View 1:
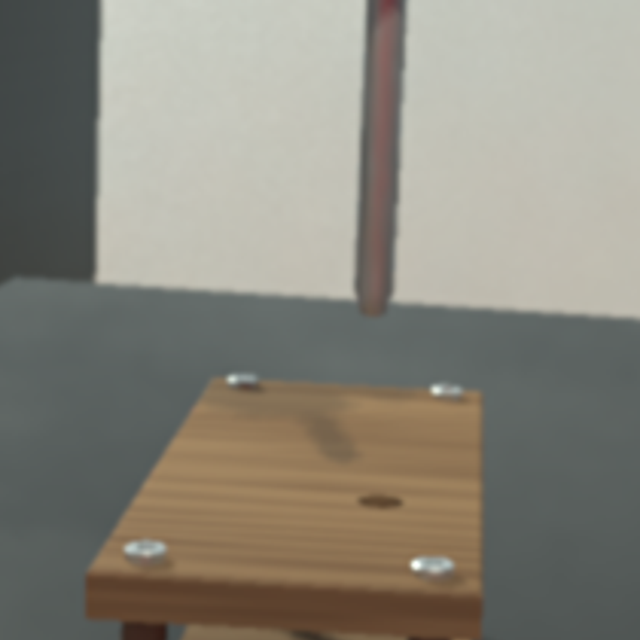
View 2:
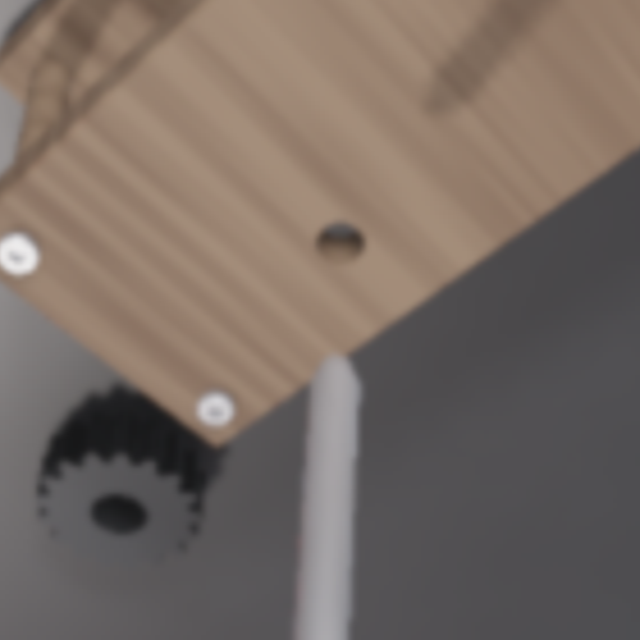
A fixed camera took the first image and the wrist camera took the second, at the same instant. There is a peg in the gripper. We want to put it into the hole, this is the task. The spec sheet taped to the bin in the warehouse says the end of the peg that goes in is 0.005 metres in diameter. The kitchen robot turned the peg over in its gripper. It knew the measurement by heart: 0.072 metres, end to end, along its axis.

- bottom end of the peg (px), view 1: (373,313)
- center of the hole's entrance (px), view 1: (380,501)
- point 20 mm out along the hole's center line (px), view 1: (387,342)
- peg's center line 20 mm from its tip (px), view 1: (380,150)
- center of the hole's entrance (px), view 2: (340,243)
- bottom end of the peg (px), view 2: (335,365)
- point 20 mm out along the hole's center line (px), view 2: (339,363)
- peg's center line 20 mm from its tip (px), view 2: (327,509)
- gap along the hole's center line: 23.1 mm
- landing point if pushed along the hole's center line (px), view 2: (337,225)
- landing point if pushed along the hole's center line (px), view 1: (364,498)

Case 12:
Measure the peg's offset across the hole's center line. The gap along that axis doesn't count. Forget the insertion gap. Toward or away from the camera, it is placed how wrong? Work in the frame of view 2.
Too much toward the camera

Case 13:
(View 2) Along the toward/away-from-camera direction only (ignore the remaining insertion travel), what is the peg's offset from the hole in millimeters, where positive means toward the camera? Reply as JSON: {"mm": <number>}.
{"mm": 2.3}

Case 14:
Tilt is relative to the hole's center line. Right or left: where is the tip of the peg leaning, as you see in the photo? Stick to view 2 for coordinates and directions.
right

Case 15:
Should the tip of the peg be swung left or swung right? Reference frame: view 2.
It should be swung left.

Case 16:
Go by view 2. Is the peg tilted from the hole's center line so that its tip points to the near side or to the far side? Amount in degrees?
2° to the near side

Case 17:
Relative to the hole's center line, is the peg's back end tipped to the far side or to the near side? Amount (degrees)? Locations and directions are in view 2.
2° to the far side
